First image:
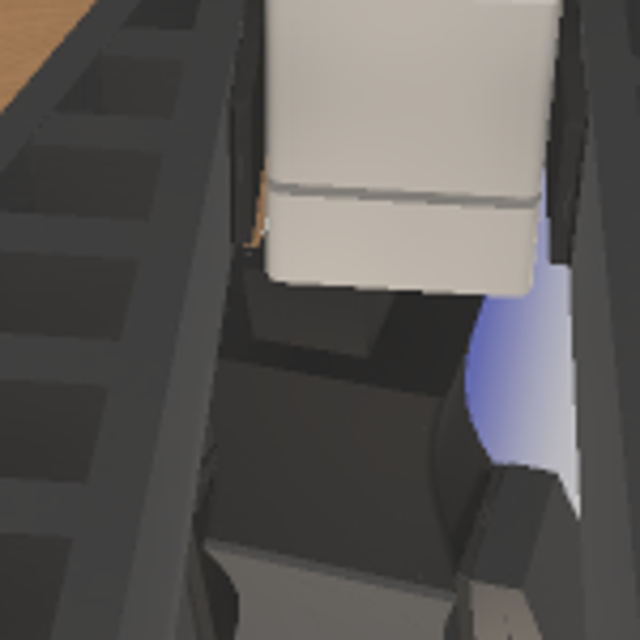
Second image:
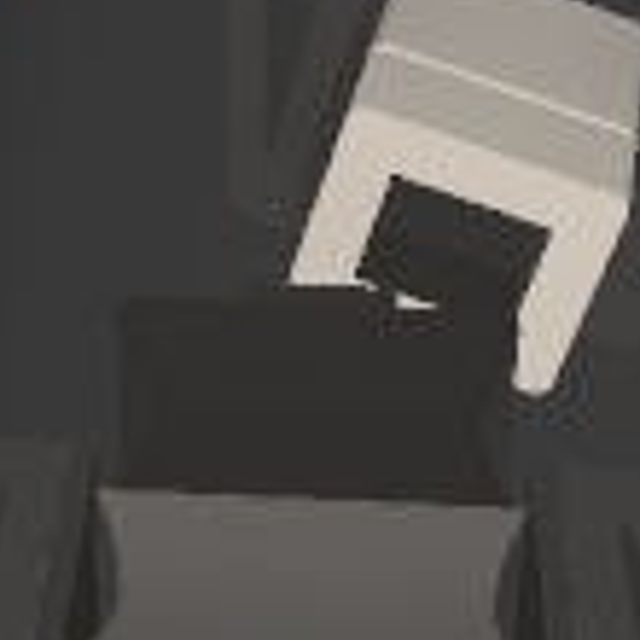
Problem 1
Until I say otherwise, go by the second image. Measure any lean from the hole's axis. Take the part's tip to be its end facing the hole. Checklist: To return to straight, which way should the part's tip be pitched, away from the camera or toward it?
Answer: The tip should be pitched 3° toward the camera.
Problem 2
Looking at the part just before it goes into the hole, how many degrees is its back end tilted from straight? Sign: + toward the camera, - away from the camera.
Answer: +3°
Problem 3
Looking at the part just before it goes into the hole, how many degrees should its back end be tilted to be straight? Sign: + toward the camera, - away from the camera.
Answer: -3°
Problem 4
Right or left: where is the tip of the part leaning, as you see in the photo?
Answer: left
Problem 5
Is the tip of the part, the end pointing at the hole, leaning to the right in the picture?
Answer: No
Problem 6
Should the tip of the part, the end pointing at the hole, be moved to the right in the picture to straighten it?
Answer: Yes
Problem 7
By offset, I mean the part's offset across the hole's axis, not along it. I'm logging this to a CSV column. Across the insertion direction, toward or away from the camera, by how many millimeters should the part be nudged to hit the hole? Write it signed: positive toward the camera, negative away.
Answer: 2.7
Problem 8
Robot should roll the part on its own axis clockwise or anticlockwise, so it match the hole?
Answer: clockwise
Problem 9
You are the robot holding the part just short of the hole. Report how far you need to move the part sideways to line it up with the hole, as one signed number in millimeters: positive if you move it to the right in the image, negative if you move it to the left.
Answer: +6.2 mm
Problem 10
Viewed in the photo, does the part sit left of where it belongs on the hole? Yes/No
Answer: Yes
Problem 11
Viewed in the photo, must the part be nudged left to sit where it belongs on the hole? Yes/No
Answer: No
